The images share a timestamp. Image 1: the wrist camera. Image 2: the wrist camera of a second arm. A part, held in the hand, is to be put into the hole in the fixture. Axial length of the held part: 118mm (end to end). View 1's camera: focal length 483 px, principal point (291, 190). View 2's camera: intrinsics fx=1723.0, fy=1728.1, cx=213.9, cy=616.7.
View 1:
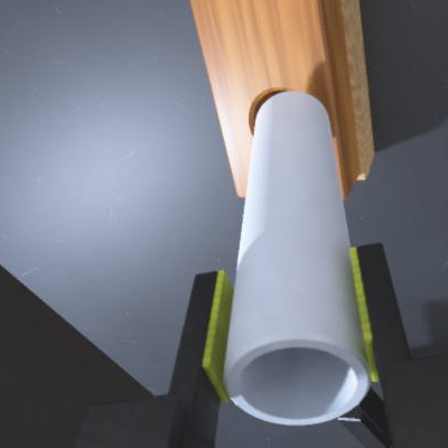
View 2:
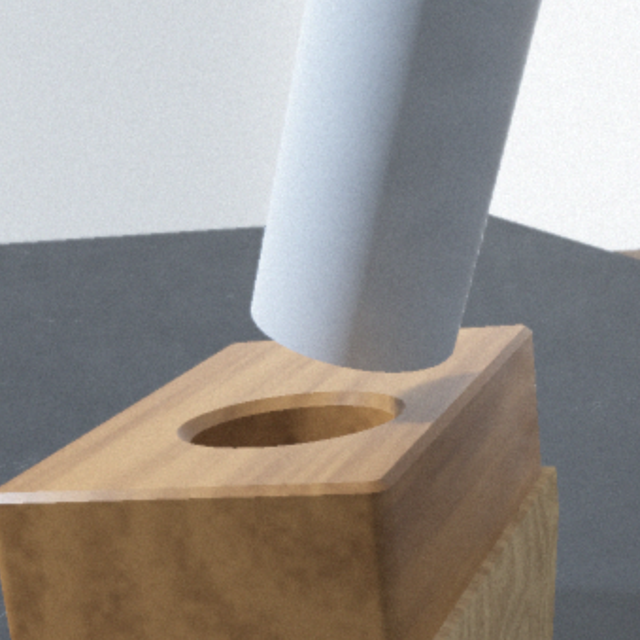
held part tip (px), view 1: (292, 126)
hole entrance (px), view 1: (283, 125)
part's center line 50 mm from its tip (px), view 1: (293, 195)
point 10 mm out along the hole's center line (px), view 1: (274, 133)
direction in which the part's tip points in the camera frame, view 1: [-0.01, -0.55, 0.83]
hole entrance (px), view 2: (290, 418)
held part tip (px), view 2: (353, 325)
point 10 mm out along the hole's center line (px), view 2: (282, 350)
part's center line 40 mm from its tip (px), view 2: (413, 45)
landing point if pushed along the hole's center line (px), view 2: (361, 409)
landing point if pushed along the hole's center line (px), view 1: (303, 116)
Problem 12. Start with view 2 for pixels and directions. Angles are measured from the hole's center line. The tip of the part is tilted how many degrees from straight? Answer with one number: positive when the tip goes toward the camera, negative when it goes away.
-15°
